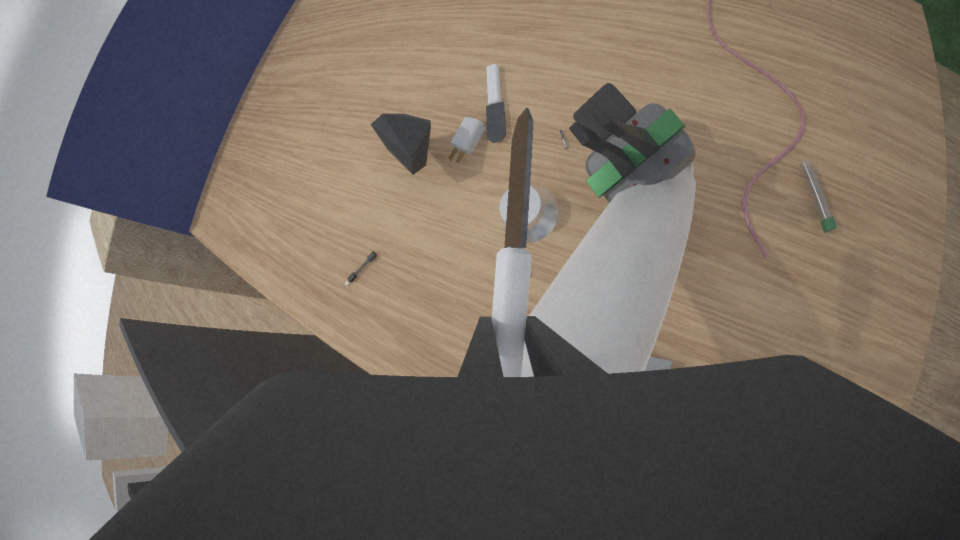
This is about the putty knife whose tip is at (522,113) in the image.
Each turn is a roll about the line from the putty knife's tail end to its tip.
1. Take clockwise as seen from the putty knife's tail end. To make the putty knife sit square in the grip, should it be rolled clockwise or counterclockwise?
Counterclockwise
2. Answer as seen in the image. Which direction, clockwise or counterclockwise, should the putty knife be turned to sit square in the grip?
Counterclockwise
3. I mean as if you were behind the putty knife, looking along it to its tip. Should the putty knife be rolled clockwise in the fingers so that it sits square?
No
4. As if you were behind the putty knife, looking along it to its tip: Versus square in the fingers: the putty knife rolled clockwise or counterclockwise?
Clockwise
